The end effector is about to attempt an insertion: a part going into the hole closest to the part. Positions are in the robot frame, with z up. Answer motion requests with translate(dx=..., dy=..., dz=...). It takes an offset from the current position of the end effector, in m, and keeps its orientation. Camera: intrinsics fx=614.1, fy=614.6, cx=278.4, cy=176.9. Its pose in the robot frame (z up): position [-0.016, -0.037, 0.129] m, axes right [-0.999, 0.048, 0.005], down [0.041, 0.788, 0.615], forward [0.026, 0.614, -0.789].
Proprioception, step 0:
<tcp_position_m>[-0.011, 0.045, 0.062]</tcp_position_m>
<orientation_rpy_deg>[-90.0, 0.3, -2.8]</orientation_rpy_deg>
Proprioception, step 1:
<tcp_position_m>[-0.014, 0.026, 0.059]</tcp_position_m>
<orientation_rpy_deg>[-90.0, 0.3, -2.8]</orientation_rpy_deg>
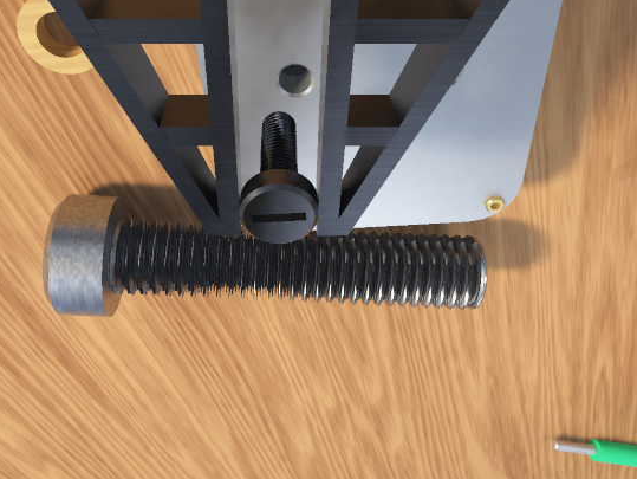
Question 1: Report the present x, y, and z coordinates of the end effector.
[-0.014, 0.026, 0.059]

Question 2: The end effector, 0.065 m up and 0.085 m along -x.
translate(dx=-0.085, dy=0.000, dz=0.065)

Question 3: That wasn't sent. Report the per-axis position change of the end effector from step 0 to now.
[-0.003, -0.019, -0.003]

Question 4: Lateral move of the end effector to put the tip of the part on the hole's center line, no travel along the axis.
translate(dx=-0.003, dy=0.001, dz=0.000)

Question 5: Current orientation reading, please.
[-90.0, 0.3, -2.8]
